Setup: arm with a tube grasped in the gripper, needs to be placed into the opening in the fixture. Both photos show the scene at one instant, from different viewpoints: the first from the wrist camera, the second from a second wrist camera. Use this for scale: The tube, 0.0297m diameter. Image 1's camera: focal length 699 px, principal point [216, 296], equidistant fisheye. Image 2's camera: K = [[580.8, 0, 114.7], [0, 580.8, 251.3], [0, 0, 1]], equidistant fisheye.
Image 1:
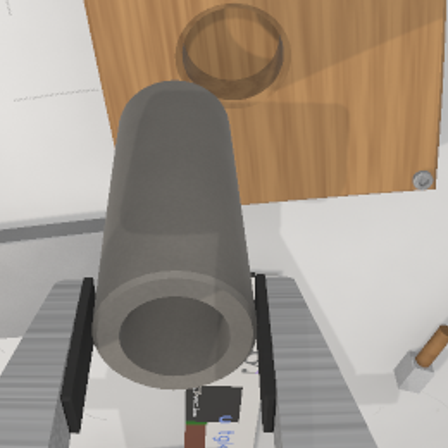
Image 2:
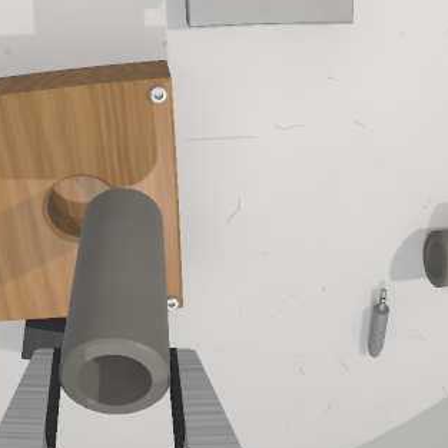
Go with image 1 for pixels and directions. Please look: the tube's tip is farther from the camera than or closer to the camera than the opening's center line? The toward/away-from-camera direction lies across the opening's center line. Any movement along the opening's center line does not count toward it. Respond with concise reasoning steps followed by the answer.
Image 1: tip at [174, 130], opening at [233, 57]
Image 2: tip at [122, 223], opening at [82, 210]
Let g be the gap along the axis, d the offset away from image 1's camera, and s the offset to the right in image 1
s ≈ -16.3 mm
In image 1 it looks 18.2 mm out along the axis: 0.37 g + 0.92 d + 0.1 s = 18.2
In image 2 it looks 3.3 mm out along the axis: 0.51 g - 0.85 d + 0.07 s = 3.3
Solving: g = 26.7 mm, d = 10.8 mm
Answer: farther

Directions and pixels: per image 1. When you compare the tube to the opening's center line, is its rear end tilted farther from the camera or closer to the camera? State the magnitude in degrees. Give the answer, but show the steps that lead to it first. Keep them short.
Tip at [174, 130]
50 mm back along its center line: [174, 243]
If it were straight, that would be at [164, 243]
The difference has a component of 0.2 px closer to the camera
At about 3.83 px/mm, that's 0.2 / 3.83 = 0.1 mm
Its rear end leans asin(0.1 / 50) = 0° that way
Answer: 0°

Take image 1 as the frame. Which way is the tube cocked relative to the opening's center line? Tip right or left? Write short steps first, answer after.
Tip at [174, 130]
50 mm back along its center line: [174, 243]
If it were straight, that would be at [164, 243]
The difference has a component of 9.5 px right
At about 4.79 px/mm, that's 9.5 / 4.79 = 2.0 mm
Its rear end leans asin(2.0 / 50) = 2° that way, so its tip points left
Answer: left

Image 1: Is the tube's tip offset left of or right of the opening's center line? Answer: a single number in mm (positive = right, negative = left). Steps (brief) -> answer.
Tip at [174, 130], opening at [233, 57]
Gap along the axis ≈ 26.5 mm
Pushed straight in, it lands at [177, 89]
Its miss has a component of 55.3 px left
Scale that way ≈ 3.39 px/mm
Offset = 55.3 / 3.39 = 16.3 mm
Answer: -16.3
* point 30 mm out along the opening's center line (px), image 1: [237, 101]
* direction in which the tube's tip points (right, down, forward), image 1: [-0.05, -0.66, 0.75]
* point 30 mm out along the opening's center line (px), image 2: [78, 251]
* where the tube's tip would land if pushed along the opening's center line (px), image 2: [122, 188]
